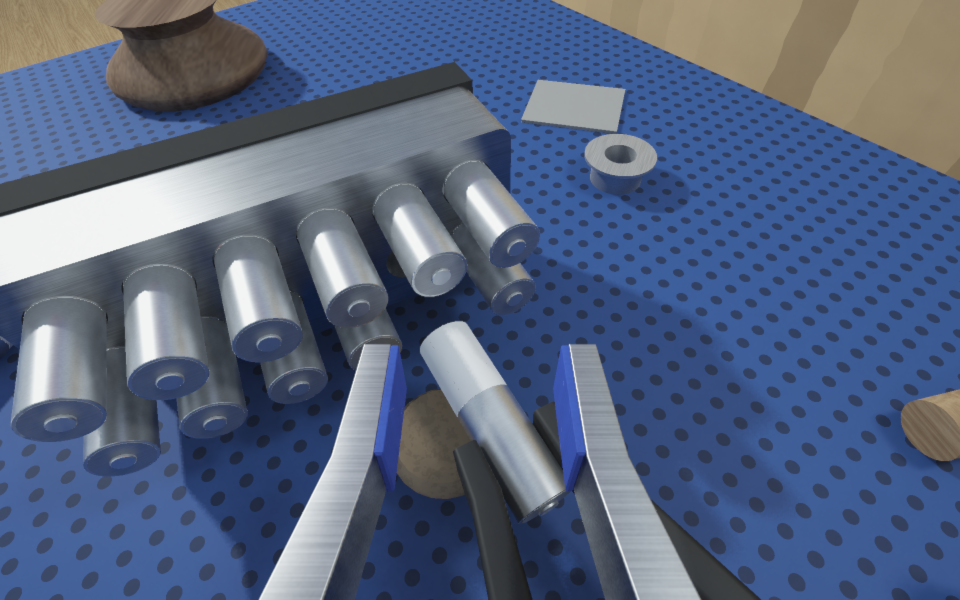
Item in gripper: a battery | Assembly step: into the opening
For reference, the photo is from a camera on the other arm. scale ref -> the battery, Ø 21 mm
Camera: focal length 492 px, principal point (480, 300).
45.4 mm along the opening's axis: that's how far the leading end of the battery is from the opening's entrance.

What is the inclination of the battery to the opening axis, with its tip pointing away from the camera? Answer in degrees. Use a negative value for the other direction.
-6
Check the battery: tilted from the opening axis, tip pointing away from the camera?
No
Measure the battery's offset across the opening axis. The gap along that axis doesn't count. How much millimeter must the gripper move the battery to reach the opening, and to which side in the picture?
3.8 mm to the right
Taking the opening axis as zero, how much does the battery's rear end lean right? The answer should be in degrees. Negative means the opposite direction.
3
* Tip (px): (443, 338)
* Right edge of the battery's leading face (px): (467, 324)
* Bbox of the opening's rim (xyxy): [386, 238, 433, 277]
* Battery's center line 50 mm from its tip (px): (513, 451)
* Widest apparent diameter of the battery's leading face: 55 px
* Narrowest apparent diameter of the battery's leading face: 24 px
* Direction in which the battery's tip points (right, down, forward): [-0.50, -0.72, 0.47]
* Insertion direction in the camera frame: [-0.44, -0.69, 0.57]
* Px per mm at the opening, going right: 2.3
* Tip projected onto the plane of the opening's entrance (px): (402, 262)
